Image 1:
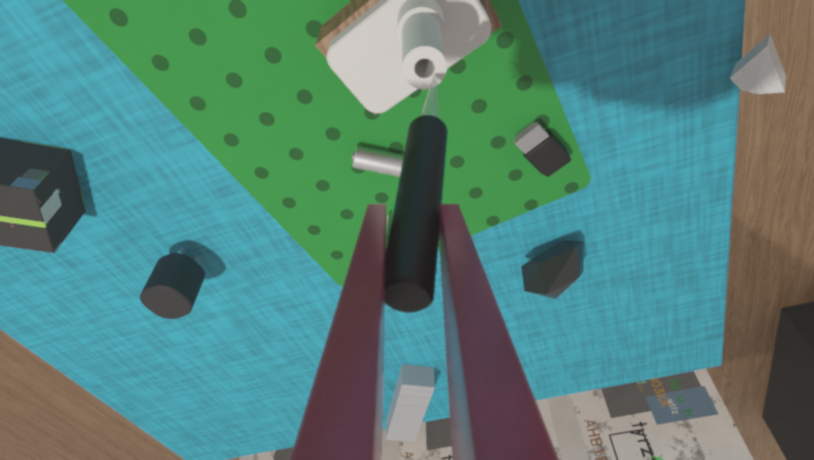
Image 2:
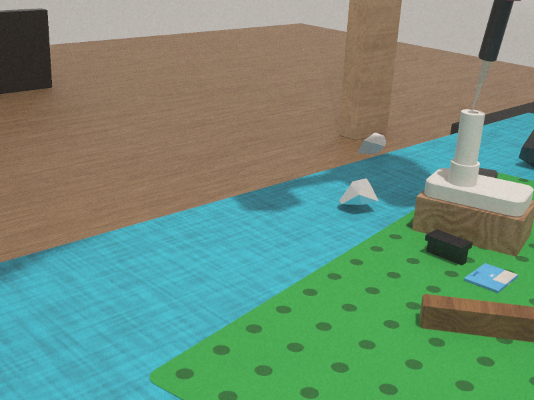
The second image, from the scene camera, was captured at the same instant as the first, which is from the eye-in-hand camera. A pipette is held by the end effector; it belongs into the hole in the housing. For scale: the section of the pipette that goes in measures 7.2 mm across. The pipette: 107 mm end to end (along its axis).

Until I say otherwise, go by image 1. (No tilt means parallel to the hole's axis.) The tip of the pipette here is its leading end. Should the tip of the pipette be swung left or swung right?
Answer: It should be swung left.
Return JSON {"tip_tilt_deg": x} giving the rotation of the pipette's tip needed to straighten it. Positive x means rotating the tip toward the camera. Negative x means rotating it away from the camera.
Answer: {"tip_tilt_deg": -3}
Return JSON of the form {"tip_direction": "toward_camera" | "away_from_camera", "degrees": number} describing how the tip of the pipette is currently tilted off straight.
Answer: {"tip_direction": "toward_camera", "degrees": 3}
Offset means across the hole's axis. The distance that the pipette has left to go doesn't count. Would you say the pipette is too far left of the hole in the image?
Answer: No
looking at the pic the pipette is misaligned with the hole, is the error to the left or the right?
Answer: to the right
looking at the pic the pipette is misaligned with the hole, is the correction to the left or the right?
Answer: to the left
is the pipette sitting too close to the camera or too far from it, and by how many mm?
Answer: too far from the camera, 2.9 mm
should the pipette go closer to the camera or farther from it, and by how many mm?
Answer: closer to the camera, 2.9 mm
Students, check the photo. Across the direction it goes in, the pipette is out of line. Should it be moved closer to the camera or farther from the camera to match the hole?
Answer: Closer
